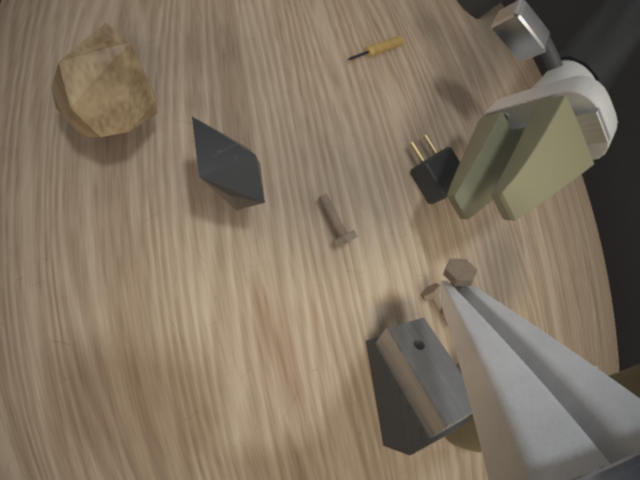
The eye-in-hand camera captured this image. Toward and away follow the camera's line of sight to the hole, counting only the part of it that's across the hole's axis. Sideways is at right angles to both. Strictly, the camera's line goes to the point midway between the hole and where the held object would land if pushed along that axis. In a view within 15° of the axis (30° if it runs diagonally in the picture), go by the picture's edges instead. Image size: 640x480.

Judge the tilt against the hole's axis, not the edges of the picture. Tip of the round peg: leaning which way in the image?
Right

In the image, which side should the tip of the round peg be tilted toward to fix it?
Left

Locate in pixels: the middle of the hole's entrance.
[419, 344]

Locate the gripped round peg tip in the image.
[445, 312]

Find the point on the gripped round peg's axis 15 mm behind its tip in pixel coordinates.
[453, 291]

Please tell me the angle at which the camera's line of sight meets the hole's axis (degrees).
45

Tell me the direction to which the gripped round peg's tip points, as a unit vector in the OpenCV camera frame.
[0.00, 0.77, 0.64]

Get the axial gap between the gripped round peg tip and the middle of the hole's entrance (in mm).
29.1

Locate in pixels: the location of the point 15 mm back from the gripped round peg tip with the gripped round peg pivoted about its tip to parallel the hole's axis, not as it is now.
[461, 292]

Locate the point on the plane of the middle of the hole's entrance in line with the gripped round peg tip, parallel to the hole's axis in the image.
[418, 344]
